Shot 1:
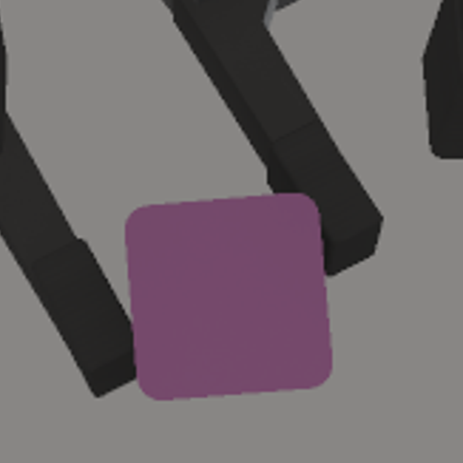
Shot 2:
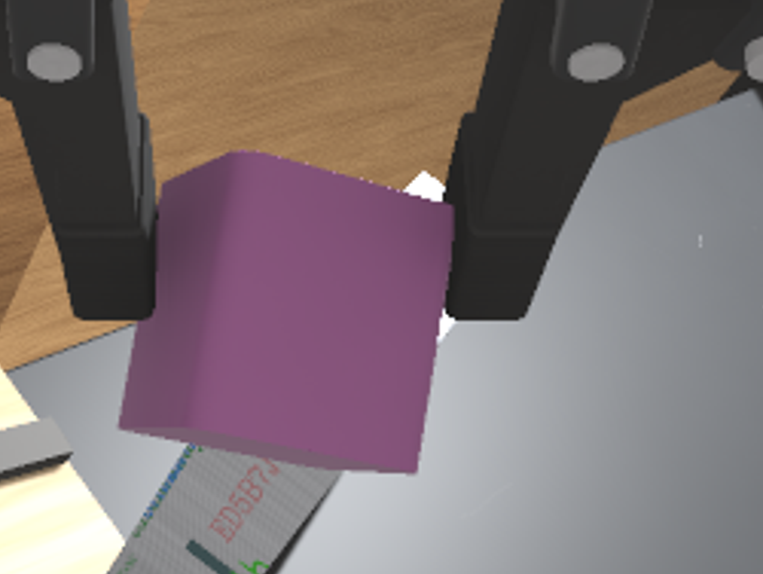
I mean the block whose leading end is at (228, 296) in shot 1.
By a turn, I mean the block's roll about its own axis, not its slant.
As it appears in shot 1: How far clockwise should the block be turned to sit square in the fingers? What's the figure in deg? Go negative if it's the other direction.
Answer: -22.4
